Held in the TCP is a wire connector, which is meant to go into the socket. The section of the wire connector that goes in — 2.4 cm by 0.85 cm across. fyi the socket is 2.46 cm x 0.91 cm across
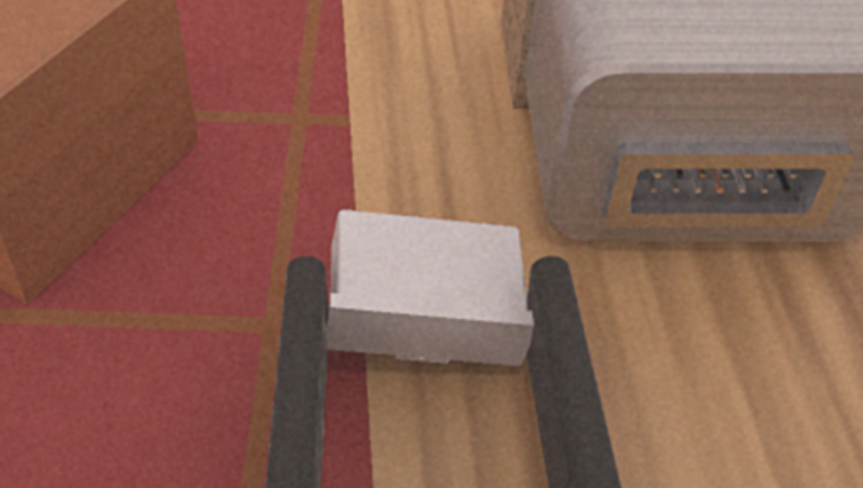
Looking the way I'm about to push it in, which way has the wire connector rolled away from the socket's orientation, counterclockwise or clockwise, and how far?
Clockwise, 9°.
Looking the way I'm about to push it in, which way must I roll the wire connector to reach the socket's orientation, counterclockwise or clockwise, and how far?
Counterclockwise, 9°.
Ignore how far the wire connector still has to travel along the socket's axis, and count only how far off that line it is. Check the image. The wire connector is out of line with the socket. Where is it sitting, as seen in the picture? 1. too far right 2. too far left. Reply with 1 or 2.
2
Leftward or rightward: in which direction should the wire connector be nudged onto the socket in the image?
Rightward
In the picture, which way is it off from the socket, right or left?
left
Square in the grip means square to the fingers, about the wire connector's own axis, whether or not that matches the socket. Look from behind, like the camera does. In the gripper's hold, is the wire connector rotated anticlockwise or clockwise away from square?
It's rotated clockwise by 9 degrees.
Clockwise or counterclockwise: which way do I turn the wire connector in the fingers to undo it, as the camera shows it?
counterclockwise
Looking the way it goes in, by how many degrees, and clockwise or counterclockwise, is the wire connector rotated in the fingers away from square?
It's rotated 9° clockwise away from square.
